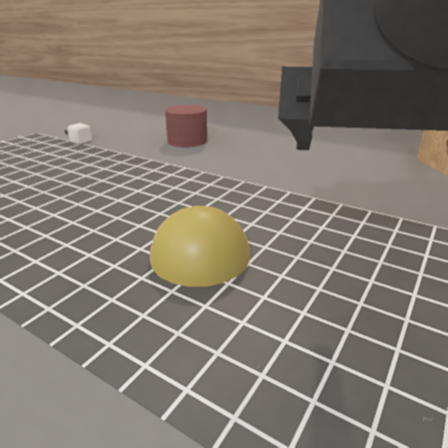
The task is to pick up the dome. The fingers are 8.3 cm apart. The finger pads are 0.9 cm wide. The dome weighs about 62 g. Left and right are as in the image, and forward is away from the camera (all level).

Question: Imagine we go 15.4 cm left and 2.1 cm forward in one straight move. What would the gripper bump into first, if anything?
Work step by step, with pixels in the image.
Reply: Path of the gripper's tip: (376, 145) to (141, 137)
Height above the table: 8.2 cm to 8.2 cm
Nothing is in the way.
Answer: Nothing
